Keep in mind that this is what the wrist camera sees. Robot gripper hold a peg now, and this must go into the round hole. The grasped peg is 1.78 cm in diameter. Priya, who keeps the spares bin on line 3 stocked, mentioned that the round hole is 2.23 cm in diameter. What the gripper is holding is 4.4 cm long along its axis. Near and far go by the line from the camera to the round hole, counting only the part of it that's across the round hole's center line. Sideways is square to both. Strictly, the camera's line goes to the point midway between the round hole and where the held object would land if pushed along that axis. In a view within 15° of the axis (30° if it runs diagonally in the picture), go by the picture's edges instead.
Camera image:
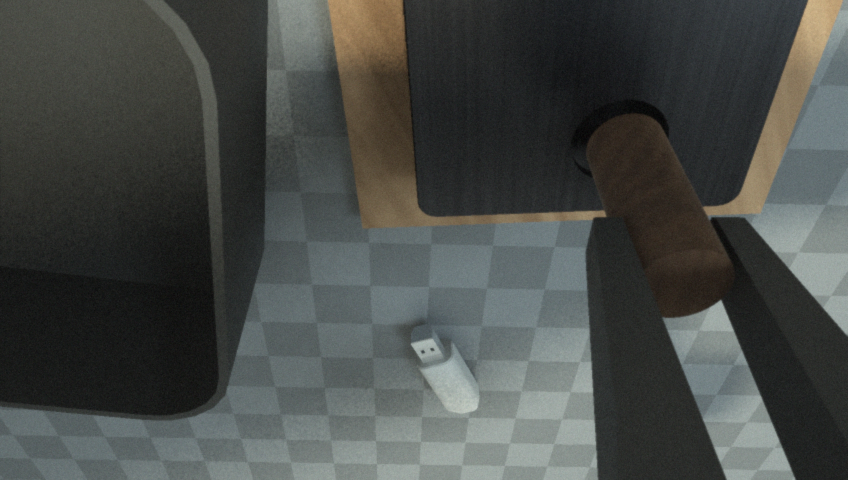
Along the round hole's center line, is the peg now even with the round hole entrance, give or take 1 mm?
yes
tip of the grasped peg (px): (625, 147)
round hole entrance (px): (619, 142)
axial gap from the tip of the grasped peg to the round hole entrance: 0.2 mm

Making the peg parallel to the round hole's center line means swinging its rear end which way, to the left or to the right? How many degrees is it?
0°

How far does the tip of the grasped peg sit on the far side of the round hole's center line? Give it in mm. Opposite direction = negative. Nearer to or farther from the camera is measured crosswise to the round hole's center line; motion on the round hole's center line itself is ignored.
+1.8

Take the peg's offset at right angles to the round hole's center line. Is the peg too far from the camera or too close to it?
Too far from the camera, by 1.8 mm.
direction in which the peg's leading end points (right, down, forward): [-0.01, -0.67, 0.74]
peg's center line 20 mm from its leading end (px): (647, 201)
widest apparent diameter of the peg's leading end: 81 px
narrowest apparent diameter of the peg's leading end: 60 px
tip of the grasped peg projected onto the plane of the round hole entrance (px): (625, 146)
